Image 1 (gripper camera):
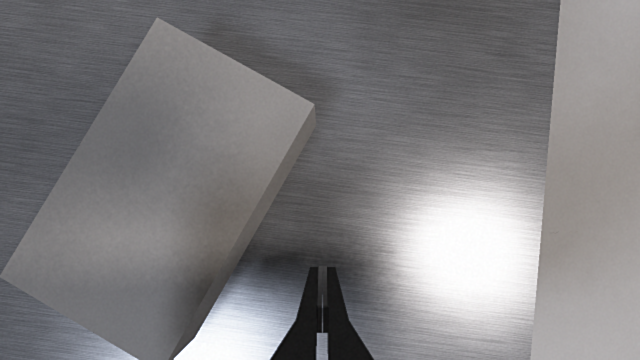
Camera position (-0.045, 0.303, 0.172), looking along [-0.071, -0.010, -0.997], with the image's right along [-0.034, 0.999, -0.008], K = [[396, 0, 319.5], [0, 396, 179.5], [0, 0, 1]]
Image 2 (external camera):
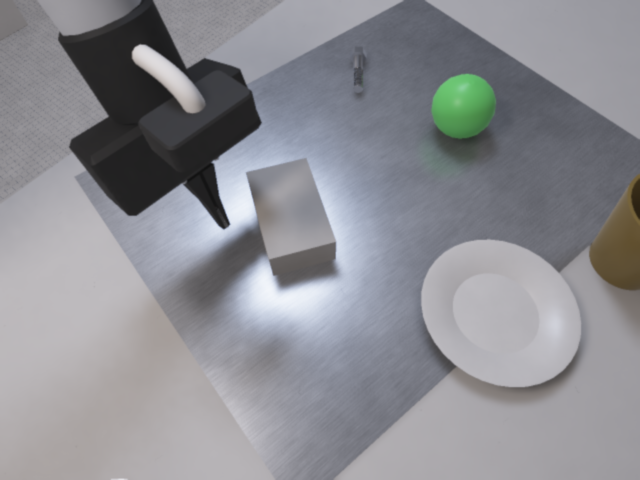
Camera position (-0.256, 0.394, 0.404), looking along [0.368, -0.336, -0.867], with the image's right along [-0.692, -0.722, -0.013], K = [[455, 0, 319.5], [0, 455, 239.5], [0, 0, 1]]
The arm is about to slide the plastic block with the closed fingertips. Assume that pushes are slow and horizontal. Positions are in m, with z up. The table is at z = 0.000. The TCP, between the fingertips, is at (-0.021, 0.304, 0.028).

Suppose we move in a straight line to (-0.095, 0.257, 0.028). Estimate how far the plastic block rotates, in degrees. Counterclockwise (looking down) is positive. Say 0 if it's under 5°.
37

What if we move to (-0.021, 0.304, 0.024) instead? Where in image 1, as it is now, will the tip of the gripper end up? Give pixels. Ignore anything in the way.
(322, 275)
